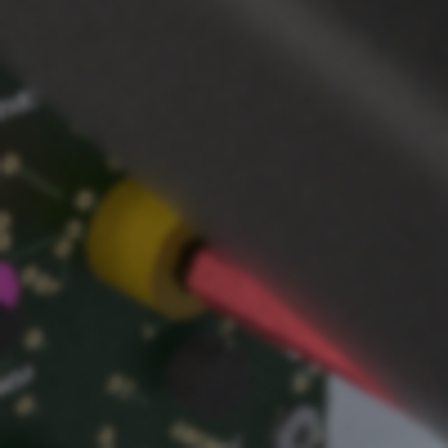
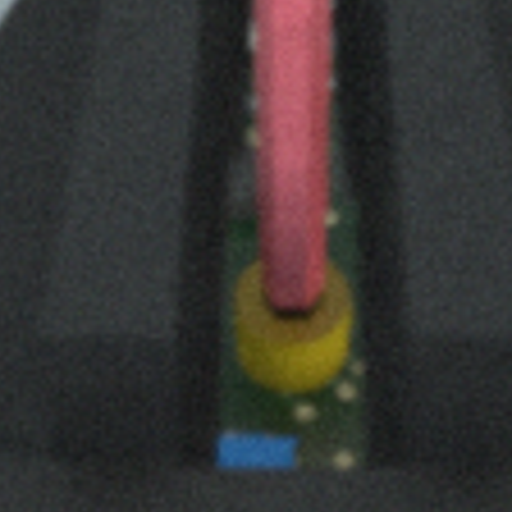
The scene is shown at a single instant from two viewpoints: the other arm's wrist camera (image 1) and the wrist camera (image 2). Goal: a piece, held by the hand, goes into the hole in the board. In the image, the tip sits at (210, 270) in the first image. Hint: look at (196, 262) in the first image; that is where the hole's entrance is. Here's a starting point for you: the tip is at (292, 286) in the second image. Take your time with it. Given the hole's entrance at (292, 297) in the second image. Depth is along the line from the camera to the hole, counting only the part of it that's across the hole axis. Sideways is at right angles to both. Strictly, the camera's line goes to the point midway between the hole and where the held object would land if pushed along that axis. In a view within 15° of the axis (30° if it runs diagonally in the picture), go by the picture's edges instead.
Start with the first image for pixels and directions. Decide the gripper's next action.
It's lined up and straight, so slide it straight in.
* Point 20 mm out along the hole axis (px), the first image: (403, 370)
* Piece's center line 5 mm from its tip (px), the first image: (259, 296)
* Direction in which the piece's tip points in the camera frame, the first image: [-0.76, -0.33, 0.56]
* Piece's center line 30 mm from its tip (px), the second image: (292, 27)
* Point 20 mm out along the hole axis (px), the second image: (292, 138)
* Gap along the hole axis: 1.4 mm
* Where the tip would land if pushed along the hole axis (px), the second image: (292, 296)
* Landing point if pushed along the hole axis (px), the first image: (196, 263)
